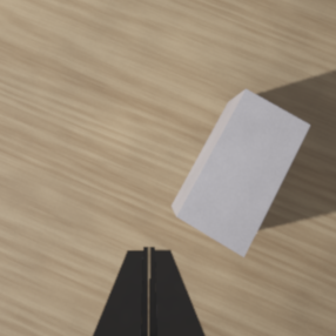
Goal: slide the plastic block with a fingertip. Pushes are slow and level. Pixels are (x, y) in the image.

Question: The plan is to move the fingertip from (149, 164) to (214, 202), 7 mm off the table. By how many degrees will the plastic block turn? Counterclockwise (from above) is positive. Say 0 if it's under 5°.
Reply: 44
